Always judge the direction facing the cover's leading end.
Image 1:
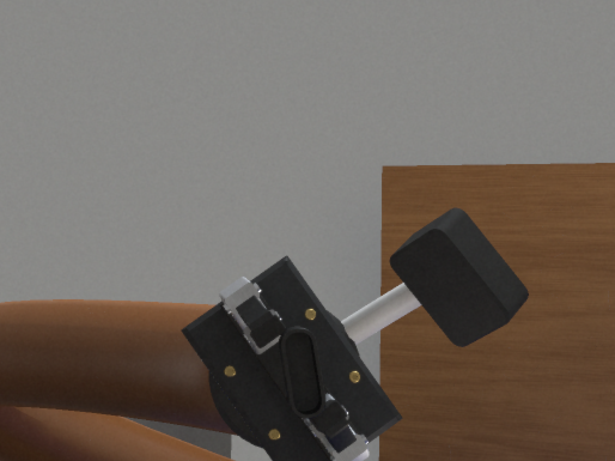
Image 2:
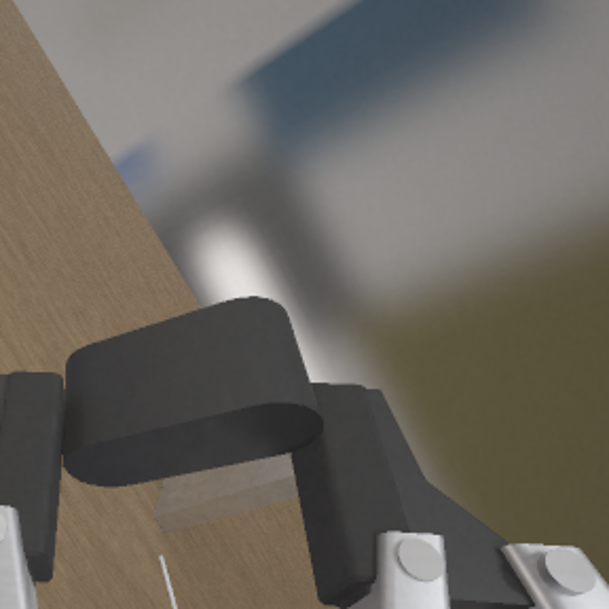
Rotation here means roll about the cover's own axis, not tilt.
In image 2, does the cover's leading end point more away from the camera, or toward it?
away

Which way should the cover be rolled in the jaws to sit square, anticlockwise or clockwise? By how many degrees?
anticlockwise, 26 deg
